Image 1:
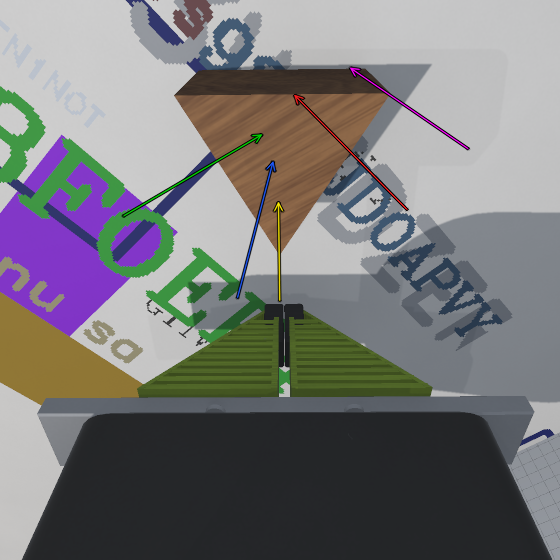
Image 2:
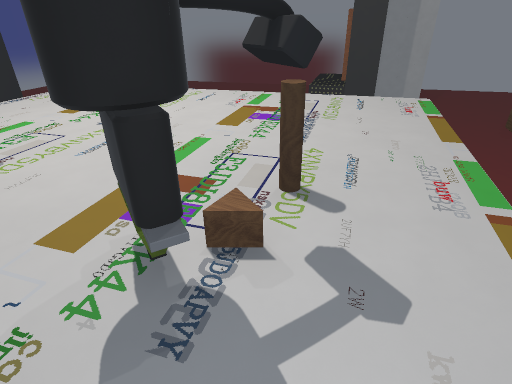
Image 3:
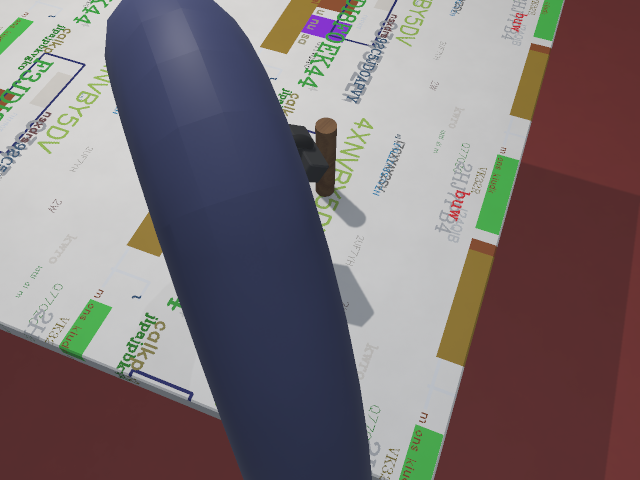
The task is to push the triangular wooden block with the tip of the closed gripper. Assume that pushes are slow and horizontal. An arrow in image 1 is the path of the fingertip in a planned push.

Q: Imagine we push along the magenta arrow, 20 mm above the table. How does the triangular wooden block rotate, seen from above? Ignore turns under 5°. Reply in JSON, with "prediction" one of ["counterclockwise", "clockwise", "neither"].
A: {"prediction": "counterclockwise"}
